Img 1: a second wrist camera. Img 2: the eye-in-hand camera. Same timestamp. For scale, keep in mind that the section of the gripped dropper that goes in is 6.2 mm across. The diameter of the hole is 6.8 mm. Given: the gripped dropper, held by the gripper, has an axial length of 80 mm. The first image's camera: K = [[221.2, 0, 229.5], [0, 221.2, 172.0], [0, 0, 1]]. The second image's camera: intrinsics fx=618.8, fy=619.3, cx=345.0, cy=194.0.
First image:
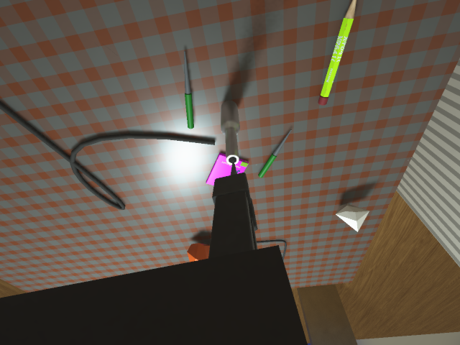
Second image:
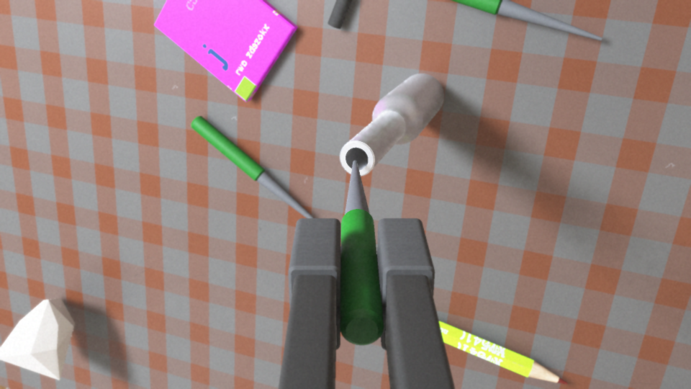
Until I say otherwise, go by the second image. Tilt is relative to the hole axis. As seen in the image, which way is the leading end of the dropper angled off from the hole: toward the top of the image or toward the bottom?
top
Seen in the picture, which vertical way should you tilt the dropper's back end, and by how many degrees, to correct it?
Up, 3°
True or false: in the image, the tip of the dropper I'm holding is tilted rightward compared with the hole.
False
